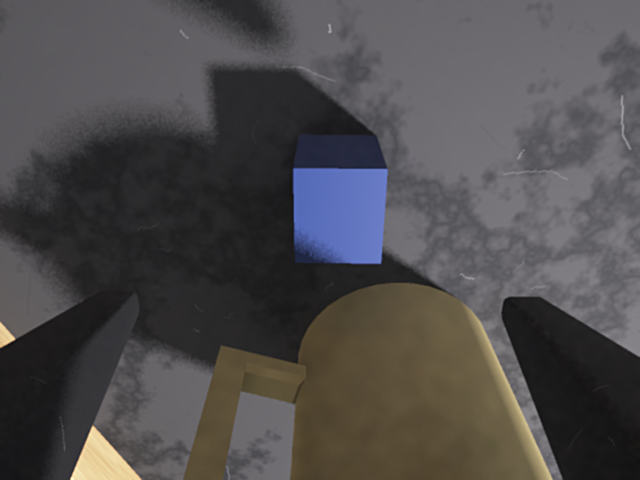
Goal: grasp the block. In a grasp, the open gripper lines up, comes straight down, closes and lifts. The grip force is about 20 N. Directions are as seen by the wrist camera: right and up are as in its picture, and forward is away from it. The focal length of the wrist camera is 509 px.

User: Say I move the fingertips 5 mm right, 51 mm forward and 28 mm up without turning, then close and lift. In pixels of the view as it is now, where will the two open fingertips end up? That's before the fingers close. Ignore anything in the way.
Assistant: [218, 185] and [458, 188]

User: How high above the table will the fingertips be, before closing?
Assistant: 7 mm

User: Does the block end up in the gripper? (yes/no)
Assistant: yes

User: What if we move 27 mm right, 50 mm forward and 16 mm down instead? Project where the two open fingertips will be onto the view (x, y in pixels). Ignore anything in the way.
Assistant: [289, 334] and [531, 337]
